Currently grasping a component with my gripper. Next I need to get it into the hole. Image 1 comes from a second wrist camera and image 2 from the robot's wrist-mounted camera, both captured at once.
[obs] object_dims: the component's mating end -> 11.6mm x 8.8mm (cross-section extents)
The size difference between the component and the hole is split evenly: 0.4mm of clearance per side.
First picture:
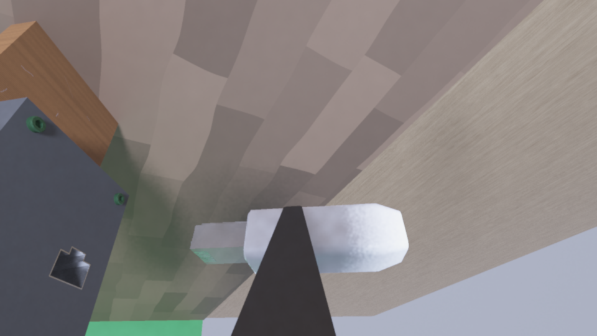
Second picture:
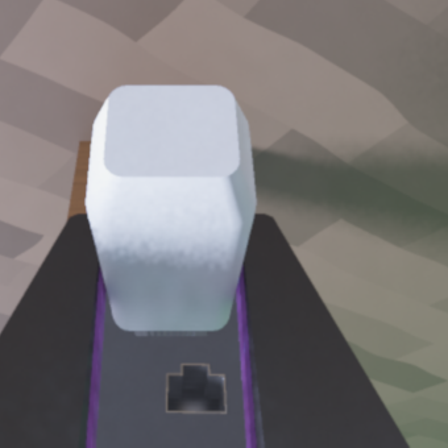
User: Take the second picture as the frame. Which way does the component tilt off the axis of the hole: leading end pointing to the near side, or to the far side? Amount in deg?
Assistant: Far side, 7.2°
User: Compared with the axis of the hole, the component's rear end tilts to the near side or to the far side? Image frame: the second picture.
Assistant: Near side
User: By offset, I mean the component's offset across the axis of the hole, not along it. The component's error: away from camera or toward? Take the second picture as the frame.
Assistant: Toward the camera.
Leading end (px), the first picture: (200,245)
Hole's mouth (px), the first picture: (71,269)
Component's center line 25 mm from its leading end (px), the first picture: (288,241)
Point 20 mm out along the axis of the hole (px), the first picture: (137,259)
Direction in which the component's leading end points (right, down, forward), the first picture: [-0.99, 0.07, 0.08]
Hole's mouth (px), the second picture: (196,393)
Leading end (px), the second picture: (171,315)
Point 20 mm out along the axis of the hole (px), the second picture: (200,357)
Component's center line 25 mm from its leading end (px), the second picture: (171,255)
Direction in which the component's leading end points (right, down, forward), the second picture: [0.00, 0.62, 0.79]
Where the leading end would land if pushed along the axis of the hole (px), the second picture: (169,401)
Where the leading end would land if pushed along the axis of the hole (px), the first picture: (54,268)
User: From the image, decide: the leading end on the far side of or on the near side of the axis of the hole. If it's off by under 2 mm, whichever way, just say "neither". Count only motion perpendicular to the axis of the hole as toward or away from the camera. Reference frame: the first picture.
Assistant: Near side
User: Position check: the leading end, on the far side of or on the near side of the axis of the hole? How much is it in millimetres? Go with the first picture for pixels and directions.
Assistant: Near side, 5.9 mm
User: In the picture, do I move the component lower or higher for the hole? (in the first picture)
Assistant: Move it lower in the picture.
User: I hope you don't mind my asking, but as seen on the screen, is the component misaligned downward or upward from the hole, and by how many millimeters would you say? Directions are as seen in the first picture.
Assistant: Upward, 1.0 mm
